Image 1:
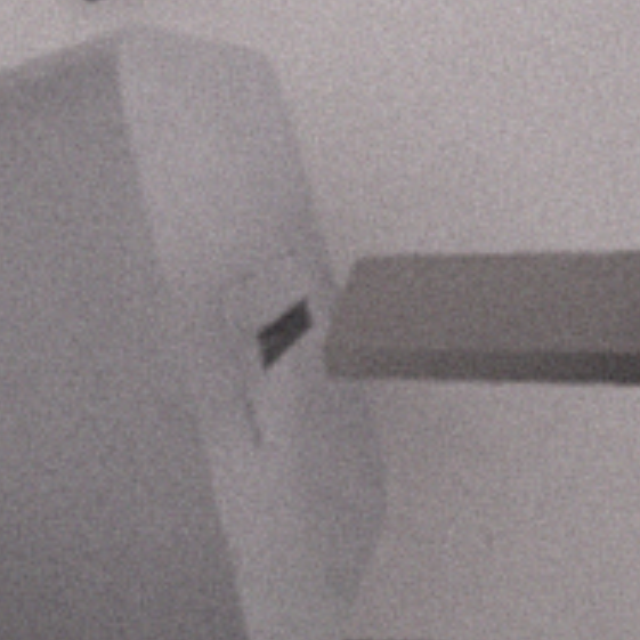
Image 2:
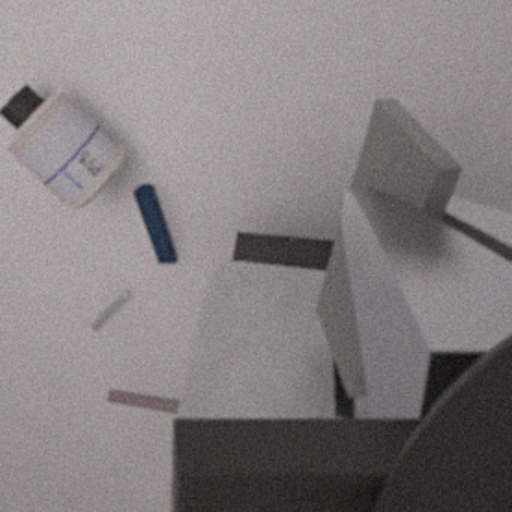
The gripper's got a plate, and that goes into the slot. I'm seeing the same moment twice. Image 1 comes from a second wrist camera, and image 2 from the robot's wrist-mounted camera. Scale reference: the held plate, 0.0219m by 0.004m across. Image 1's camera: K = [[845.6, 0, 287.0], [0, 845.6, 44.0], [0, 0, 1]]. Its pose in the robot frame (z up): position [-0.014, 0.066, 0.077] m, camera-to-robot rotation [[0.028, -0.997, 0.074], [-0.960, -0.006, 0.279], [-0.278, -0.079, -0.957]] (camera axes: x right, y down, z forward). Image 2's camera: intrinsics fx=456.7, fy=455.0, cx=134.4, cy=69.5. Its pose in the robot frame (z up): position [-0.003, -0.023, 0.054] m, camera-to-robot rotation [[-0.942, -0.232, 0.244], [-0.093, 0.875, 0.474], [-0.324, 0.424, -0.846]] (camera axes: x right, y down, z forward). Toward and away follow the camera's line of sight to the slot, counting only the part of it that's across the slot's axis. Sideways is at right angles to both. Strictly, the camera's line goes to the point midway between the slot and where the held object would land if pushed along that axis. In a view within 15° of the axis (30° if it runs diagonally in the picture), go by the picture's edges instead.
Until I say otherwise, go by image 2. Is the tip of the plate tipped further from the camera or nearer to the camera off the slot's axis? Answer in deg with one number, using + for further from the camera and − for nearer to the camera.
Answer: 1

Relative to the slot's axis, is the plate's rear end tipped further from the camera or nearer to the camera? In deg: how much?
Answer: 1 deg nearer

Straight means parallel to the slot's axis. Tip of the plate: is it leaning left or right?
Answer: Left.

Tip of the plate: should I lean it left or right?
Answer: Right.

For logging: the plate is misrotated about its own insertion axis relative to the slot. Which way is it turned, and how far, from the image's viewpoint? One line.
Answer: counterclockwise 19 degrees

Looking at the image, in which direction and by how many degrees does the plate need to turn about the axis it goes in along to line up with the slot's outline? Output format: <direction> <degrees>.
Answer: clockwise 19

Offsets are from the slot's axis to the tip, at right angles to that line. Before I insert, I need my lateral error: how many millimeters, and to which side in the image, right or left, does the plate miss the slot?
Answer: 0.9 mm, left

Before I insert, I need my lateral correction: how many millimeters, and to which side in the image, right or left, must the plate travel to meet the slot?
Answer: 0.9 mm, right
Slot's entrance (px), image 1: [287, 330]
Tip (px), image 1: [342, 311]
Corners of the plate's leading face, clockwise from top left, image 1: [355, 255], [359, 281], [325, 378], [320, 347]
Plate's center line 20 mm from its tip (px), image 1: [504, 311]
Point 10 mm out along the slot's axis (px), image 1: [361, 314]
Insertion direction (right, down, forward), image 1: [-0.93, 0.29, 0.24]
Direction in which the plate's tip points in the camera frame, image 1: [-0.95, 0.09, 0.29]
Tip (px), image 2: [338, 350]
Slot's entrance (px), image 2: [342, 371]
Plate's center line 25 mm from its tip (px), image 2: [361, 284]
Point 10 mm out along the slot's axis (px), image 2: [342, 345]
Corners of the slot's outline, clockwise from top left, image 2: [331, 330], [349, 333], [356, 419], [335, 415]
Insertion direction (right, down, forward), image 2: [0.19, 0.90, 0.38]
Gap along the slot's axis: 7.6 mm
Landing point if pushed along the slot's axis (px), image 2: [339, 369]
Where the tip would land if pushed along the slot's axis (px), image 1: [286, 323]
